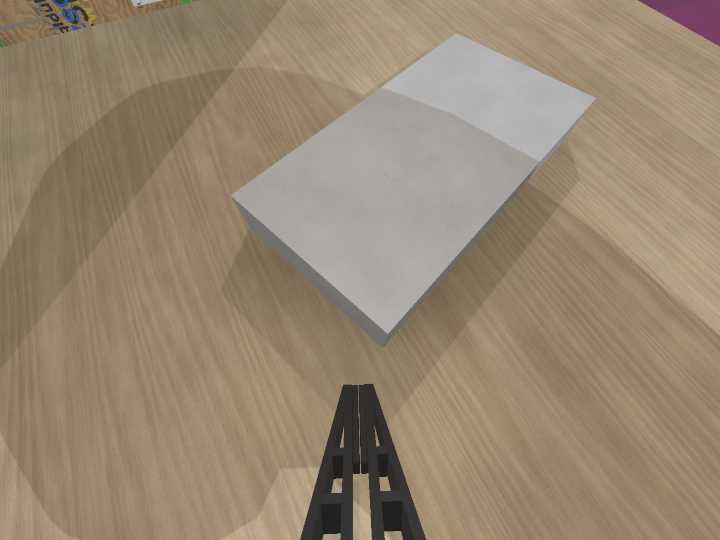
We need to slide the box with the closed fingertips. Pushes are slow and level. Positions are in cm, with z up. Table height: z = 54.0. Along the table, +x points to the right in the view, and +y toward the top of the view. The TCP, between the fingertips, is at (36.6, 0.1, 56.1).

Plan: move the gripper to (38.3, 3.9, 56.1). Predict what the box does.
It slides along with almost no turn.

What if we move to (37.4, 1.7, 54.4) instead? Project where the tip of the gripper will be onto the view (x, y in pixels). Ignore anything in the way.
(377, 349)

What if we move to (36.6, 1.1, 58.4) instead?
(358, 346)

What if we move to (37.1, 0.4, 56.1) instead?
(370, 379)
